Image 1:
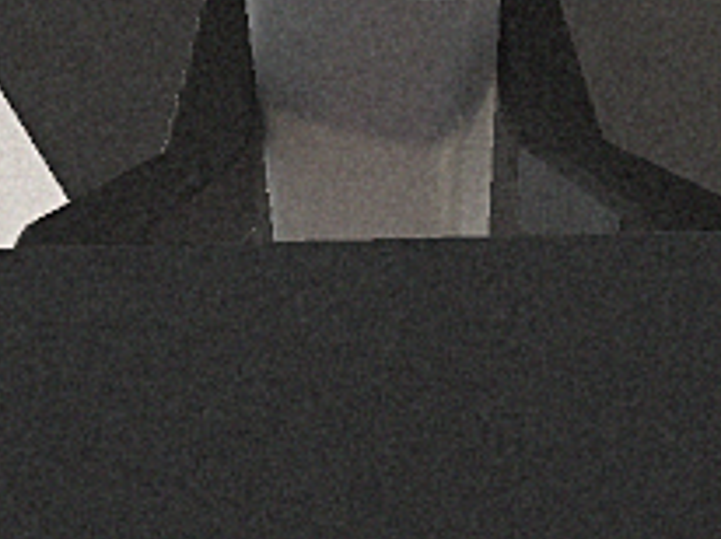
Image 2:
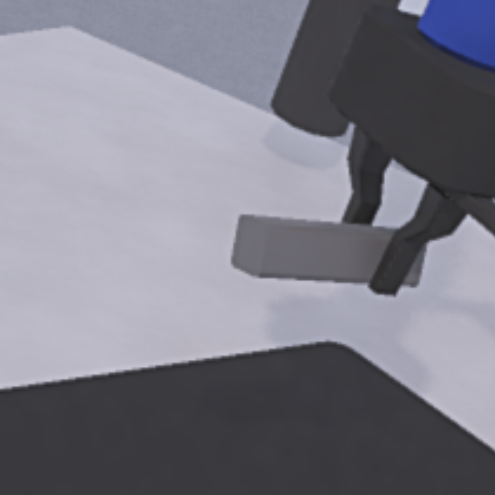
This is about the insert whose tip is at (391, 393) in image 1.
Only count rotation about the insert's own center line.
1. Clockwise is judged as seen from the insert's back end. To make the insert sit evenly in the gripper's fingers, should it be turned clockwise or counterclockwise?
Counterclockwise

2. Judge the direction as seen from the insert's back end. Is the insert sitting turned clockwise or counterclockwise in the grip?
Clockwise

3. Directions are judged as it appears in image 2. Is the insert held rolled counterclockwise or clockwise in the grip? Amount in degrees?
16.4° counterclockwise

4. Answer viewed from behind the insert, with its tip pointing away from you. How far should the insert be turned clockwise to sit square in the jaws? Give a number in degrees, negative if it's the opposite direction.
-16.4
